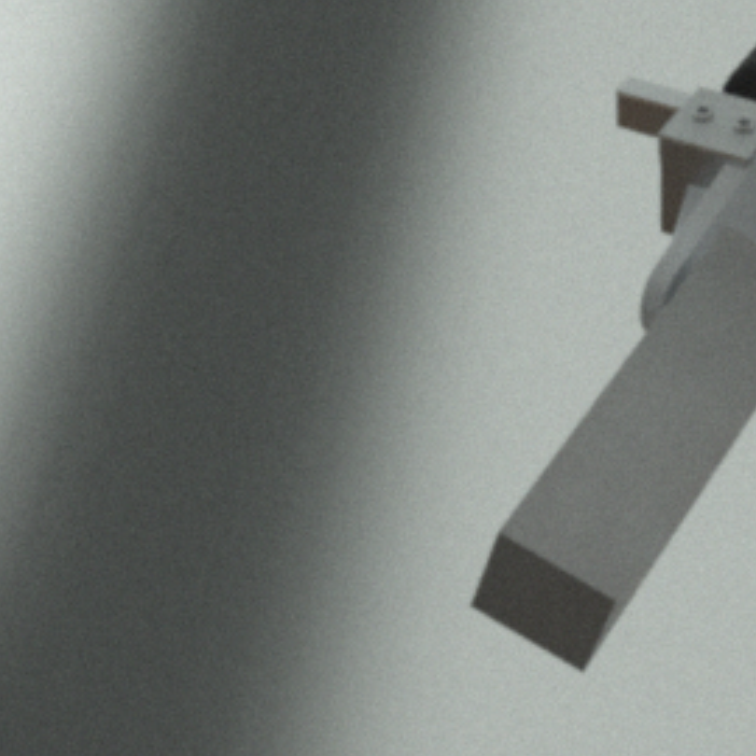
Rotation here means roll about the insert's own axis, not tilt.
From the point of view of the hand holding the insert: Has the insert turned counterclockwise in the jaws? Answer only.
Yes
